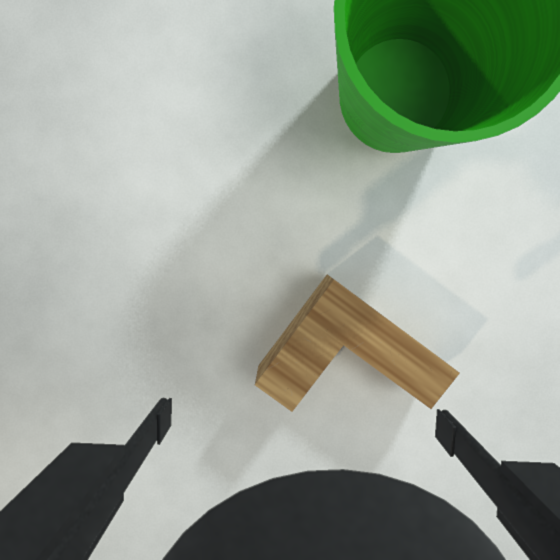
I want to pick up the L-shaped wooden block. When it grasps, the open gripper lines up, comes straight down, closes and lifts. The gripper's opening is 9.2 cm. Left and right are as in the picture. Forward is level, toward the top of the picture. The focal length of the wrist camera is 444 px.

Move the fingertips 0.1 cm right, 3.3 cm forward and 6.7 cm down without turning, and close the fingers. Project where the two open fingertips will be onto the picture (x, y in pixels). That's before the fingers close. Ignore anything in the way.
(205, 294) and (392, 302)

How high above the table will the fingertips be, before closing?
1.2 cm

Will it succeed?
No
